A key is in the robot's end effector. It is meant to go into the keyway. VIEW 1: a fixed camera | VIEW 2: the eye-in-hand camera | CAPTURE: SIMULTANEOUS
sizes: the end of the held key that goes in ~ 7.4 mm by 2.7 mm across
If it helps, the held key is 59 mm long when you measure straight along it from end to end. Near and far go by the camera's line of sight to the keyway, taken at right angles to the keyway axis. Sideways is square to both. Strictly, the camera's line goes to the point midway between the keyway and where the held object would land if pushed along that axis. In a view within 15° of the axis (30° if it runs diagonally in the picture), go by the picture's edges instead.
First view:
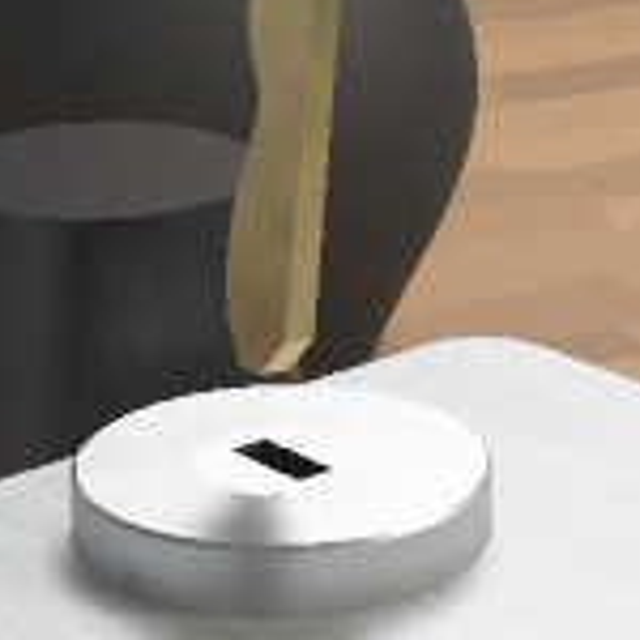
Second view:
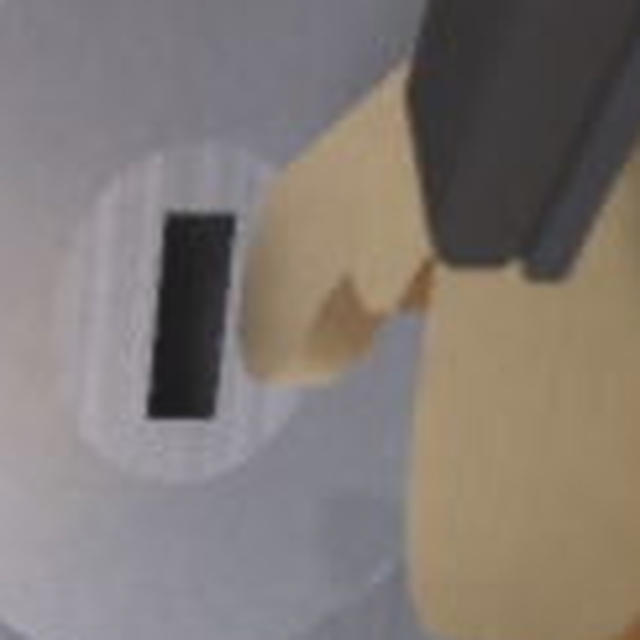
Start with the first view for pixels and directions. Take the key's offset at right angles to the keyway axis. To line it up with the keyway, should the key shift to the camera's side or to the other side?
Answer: the other side
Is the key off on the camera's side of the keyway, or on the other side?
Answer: the camera's side
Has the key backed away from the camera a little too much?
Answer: No
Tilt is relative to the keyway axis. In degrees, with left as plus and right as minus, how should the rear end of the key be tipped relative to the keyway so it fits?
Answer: +5°
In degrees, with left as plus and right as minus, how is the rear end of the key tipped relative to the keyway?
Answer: -5°
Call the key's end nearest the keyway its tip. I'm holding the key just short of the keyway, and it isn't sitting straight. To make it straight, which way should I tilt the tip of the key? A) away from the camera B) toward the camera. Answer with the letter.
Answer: A
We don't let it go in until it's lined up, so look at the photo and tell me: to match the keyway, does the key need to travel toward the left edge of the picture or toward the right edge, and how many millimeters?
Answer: Toward the right edge, 1.2 mm
